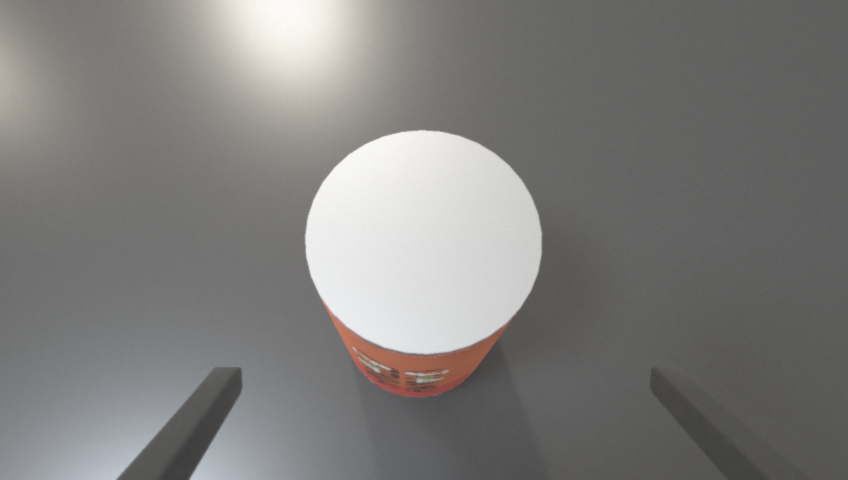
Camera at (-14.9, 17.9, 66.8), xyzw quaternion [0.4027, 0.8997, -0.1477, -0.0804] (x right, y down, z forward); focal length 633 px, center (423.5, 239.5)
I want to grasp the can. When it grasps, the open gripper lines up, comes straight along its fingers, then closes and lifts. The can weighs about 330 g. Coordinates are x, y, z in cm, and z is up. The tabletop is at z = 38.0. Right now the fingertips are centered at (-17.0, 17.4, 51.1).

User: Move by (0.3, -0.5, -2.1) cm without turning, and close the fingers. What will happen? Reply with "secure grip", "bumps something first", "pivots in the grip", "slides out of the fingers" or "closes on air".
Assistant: closes on air
